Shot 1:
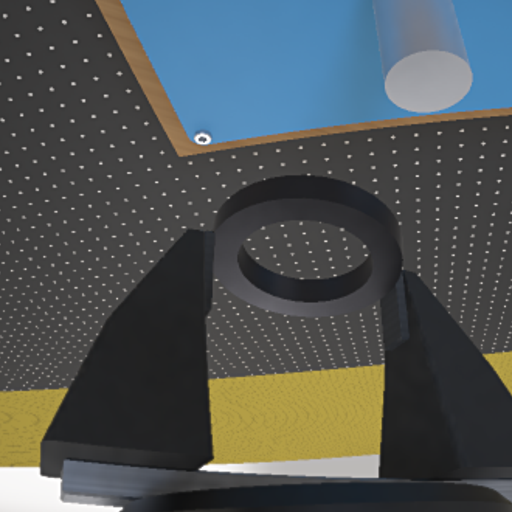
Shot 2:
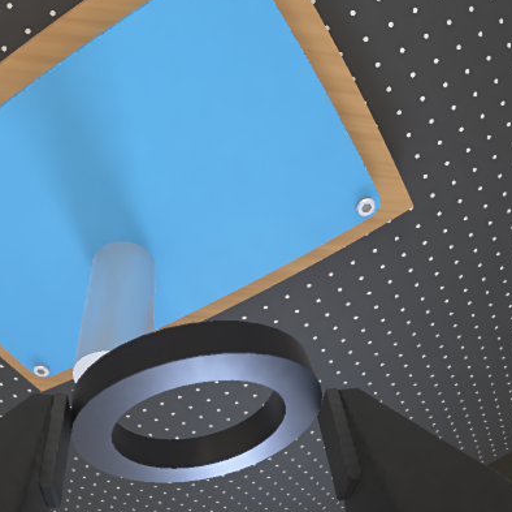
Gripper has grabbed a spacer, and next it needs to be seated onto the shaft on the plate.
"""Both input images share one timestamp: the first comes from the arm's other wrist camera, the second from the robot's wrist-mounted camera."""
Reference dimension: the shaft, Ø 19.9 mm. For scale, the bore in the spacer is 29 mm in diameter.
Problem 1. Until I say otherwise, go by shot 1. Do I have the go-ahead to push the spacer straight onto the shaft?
No. Swing the spacer's back end 4 degrees right and 8 degrees away from the camera, pivoting on its leading end. Shift the spacer 30.4 mm right and 15.3 mm towards the camera. Then guide it straight on.
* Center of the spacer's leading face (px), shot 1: [306, 241]
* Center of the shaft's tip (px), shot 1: [428, 82]
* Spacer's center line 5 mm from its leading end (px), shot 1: [305, 259]
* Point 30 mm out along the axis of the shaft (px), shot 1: [449, 190]
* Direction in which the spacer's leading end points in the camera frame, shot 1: [0.03, -0.83, 0.56]
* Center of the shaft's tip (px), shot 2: [112, 377]
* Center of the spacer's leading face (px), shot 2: [193, 398]
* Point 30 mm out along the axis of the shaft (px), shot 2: [103, 481]
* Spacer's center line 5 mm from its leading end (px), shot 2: [198, 422]
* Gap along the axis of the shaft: 29.2 mm
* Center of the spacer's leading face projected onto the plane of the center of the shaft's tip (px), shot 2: [187, 290]
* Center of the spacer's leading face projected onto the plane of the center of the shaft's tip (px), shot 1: [303, 139]
